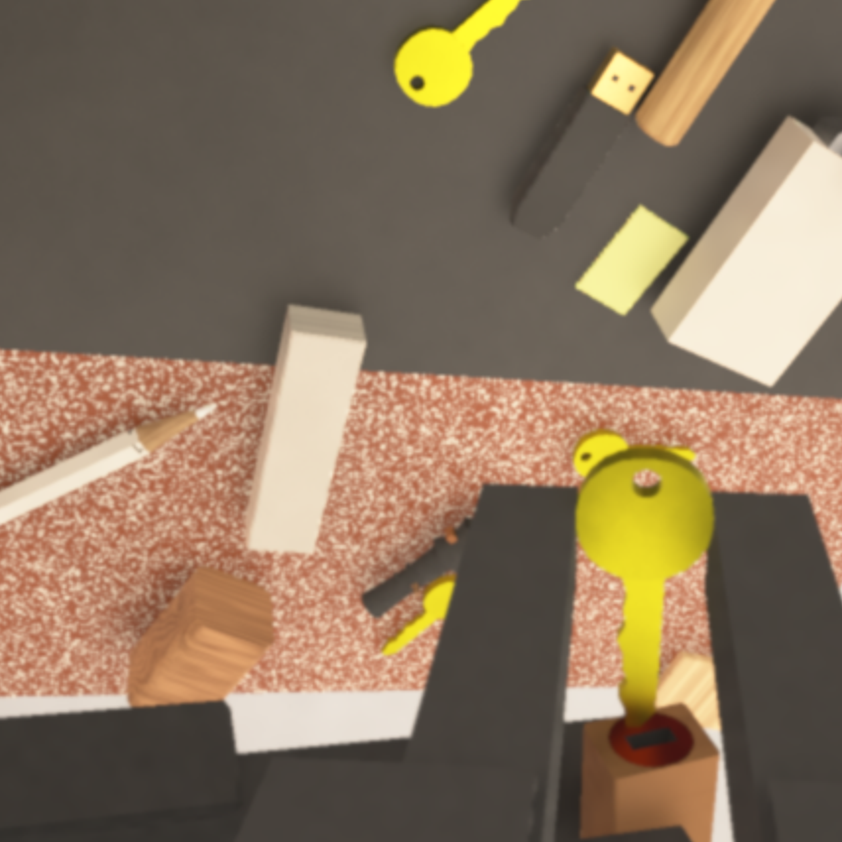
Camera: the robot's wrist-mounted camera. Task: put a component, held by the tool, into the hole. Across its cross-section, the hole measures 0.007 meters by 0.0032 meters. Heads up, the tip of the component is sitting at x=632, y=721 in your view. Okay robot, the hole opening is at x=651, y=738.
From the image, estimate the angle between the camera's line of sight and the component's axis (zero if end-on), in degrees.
52°

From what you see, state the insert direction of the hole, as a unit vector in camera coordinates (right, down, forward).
[-0.02, 0.90, 0.43]

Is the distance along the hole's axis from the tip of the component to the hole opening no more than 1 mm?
yes

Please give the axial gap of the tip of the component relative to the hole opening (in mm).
0.2 mm

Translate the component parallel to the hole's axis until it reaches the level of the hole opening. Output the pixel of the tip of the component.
x=632, y=721

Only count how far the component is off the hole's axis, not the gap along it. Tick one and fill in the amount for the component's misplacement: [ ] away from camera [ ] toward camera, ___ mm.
Away from camera, 3.5 mm

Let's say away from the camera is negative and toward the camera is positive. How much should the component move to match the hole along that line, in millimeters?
+3.5 mm

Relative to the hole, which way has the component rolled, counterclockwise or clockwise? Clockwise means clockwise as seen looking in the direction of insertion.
clockwise
